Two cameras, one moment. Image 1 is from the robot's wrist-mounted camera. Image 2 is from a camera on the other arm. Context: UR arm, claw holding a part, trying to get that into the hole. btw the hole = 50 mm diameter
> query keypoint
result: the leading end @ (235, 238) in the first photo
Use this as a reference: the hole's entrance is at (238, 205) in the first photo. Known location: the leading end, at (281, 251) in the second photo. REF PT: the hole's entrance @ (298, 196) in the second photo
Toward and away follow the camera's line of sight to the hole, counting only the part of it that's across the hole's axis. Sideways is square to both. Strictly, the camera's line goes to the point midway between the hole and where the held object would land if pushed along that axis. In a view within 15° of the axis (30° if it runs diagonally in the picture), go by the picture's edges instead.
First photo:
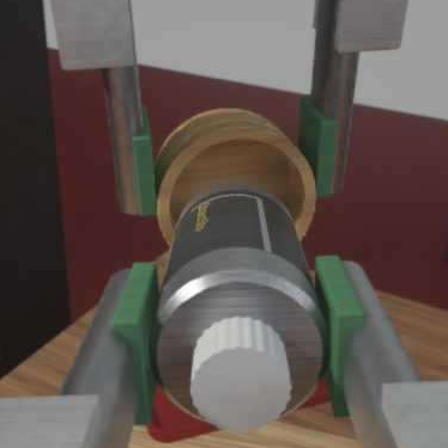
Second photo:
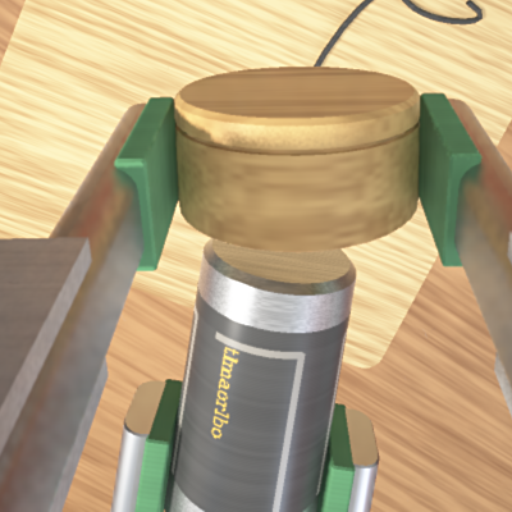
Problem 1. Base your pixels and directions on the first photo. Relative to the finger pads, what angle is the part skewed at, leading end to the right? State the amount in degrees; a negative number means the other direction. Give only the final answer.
0

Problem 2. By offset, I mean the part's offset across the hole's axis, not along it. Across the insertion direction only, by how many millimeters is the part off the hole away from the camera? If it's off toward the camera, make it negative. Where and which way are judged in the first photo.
+2.4 mm
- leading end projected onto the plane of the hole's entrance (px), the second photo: (280, 190)
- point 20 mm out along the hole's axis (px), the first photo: (250, 229)

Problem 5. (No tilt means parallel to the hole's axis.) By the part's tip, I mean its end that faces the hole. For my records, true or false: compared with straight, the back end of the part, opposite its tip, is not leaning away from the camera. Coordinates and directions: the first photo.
True

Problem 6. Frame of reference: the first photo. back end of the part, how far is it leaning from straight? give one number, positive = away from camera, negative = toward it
-9°
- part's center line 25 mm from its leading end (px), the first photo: (236, 268)
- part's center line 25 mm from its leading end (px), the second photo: (266, 342)
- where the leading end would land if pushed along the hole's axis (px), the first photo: (226, 218)

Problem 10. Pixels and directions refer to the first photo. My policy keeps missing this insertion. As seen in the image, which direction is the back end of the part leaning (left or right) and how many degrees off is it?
Left, 7 degrees

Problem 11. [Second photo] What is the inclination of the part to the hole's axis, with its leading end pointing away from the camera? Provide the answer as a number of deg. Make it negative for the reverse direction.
5

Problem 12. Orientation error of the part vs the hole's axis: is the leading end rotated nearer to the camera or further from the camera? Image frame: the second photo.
further
